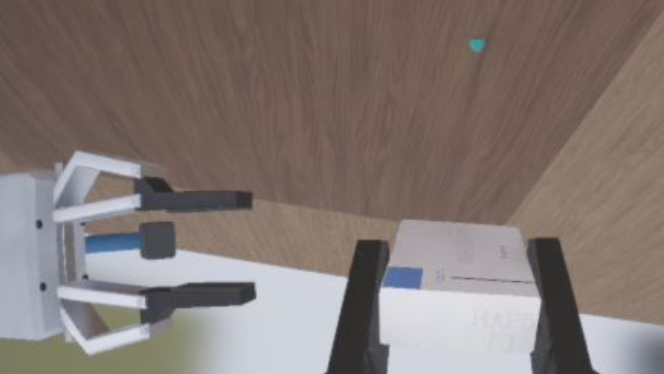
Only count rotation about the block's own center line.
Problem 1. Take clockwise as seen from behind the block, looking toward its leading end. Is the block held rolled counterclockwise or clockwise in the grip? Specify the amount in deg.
Clockwise, 5 degrees

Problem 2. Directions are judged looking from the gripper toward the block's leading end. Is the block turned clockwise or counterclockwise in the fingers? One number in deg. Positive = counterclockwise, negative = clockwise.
-5

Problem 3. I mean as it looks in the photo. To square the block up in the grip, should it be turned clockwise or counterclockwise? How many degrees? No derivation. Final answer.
Counterclockwise, 5 degrees

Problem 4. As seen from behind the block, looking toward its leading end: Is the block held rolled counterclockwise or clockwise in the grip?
Clockwise
